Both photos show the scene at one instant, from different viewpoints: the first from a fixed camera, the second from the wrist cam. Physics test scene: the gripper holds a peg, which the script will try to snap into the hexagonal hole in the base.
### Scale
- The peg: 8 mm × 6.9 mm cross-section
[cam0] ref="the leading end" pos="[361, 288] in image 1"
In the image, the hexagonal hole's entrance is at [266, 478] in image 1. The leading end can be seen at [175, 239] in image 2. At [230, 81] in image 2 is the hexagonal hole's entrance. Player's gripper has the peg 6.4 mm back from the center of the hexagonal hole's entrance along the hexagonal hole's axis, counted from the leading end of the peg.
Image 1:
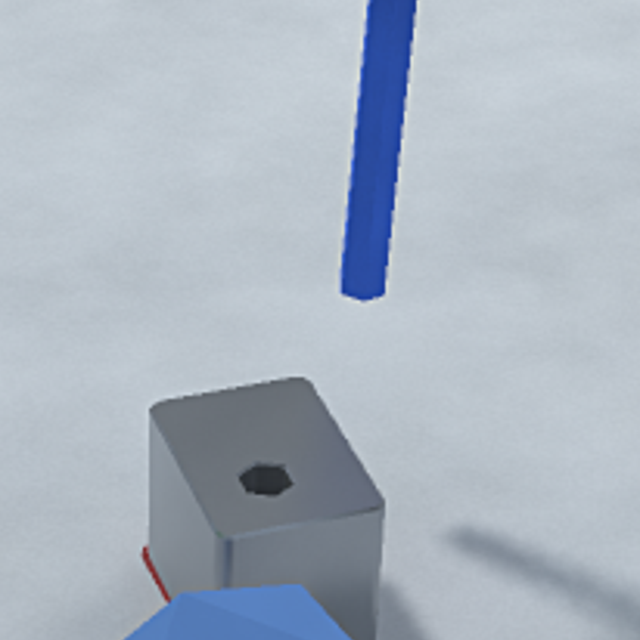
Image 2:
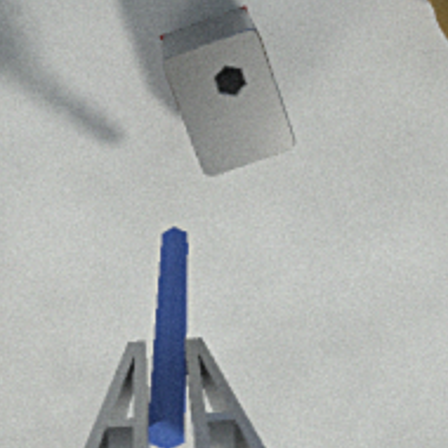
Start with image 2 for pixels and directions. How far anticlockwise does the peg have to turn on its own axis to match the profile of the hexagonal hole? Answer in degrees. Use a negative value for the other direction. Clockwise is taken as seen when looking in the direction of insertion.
18
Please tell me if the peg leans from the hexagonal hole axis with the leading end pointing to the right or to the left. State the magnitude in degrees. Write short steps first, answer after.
Leading end at [175, 239]
50 mm back along its center line: [170, 344]
If it were straight, that would be at [179, 341]
The difference has a component of 9.7 px to the left
At about 4.59 px/mm, that's 9.7 / 4.59 = 2.1 mm
Its tail end leans asin(2.1 / 50) = 2° that way, so its leading end points to the right
=> 2° right
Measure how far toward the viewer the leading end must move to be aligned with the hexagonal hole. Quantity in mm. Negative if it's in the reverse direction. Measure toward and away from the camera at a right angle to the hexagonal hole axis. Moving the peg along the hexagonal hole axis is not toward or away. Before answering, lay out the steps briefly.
Image 2: leading end at [175, 239], hexagonal hole at [230, 81]
Image 1: leading end at [361, 288], hexagonal hole at [266, 478]
Let g be the gap along the axis, d the offset away from image 2's camera, and s the offset to the right in image 2
s ≈ -20.2 mm
In image 2 it looks 36.5 mm out along the axis: 0.28 g + 0.95 d + 0.16 s = 36.5
In image 1 it looks 30.9 mm out along the axis: 0.8 g + 0.6 d - 0.09 s = 30.9
Solving: g = 6.4 mm, d = 39.9 mm
=> 39.9
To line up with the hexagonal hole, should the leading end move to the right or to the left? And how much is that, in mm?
20.2 mm right
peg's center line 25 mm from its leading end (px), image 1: [376, 153]
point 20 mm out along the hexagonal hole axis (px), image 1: [270, 368]
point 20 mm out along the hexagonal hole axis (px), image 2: [237, 103]
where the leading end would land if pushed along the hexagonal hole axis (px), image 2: [174, 229]
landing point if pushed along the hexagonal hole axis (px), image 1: [359, 321]
